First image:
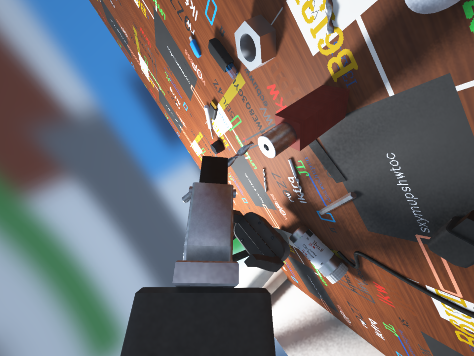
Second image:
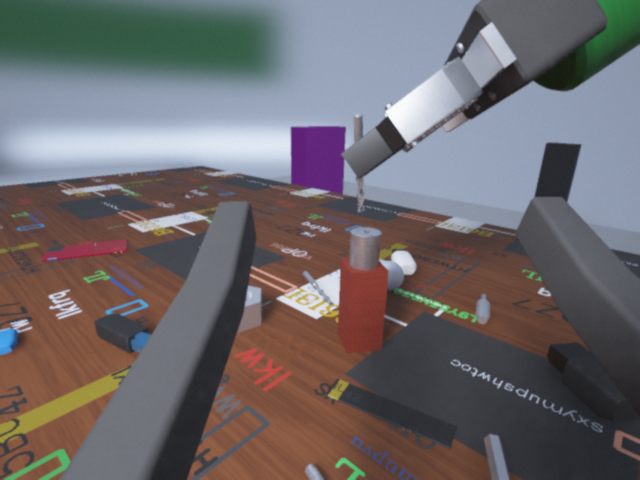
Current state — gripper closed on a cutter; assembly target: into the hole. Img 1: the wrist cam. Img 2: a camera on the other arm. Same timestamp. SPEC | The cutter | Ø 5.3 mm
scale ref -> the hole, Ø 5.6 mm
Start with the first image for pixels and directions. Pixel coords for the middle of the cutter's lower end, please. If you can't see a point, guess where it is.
(252, 142)

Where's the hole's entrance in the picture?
(266, 147)

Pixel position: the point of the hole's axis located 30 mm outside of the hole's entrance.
(235, 168)

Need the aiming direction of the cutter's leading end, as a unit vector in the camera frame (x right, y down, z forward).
[0.77, -0.64, -0.05]

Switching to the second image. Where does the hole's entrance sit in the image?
(366, 231)

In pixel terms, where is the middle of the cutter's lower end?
(360, 210)

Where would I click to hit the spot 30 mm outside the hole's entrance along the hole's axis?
(369, 185)

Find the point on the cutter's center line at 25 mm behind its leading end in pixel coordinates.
(359, 178)

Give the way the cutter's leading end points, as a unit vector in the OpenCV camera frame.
[0.10, 0.77, 0.63]

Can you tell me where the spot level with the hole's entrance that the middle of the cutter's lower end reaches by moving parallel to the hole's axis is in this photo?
(359, 226)

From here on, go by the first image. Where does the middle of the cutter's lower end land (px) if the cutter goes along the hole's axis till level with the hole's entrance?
(263, 135)

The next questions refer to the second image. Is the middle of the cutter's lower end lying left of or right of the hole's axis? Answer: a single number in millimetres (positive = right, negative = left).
-4.2

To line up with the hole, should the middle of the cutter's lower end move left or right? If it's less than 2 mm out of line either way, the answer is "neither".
Right

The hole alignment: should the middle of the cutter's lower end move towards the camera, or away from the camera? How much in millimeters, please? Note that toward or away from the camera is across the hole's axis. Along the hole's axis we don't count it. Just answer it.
Towards, 10.3 mm

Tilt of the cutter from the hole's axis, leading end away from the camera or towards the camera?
Away

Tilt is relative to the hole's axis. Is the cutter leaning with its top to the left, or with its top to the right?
Top to the left

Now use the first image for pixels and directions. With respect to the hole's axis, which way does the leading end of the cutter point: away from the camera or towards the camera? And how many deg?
Towards, 20°

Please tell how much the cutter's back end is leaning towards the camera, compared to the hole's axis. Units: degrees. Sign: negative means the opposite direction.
-20
